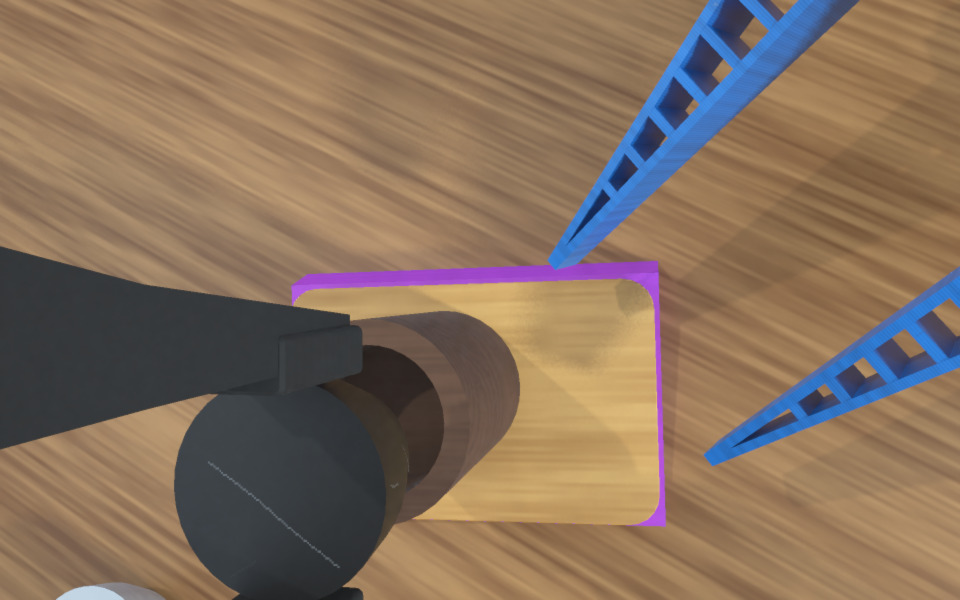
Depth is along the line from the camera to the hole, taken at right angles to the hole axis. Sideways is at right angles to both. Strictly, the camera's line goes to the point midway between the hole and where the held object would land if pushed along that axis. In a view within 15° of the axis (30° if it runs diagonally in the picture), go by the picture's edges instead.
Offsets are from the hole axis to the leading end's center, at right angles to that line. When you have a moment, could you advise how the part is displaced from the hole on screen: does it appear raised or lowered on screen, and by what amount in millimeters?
Lowered, 3.3 mm
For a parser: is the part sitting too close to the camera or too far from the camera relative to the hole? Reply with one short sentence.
It is too close to the camera.
